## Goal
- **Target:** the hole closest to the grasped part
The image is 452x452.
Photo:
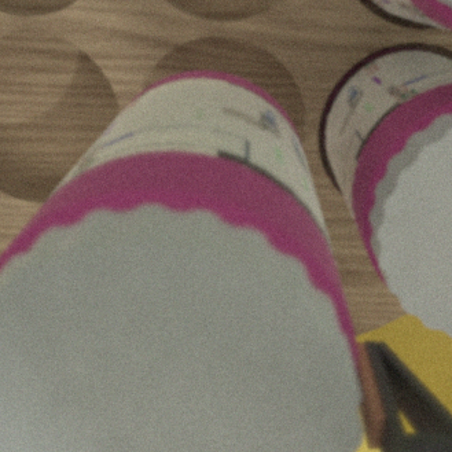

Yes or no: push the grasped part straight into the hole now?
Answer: Yes. It's lined up and straight, so push it straight in.
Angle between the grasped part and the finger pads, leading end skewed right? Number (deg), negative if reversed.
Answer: 0
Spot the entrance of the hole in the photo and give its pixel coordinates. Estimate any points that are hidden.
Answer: (219, 127)
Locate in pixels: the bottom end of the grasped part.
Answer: (205, 170)
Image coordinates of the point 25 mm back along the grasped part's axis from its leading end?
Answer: (199, 197)
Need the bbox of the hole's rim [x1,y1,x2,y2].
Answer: [133, 36, 306, 209]
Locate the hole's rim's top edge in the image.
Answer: (218, 36)
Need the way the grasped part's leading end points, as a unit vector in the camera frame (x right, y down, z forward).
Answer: [0.03, -0.41, 0.91]
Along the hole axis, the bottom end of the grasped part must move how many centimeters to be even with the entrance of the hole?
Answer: Can't tell exactly from nearly end-on: probably 3.40 to 6.00 cm. A look from the side would help.
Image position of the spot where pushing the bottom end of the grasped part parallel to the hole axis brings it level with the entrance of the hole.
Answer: (215, 131)
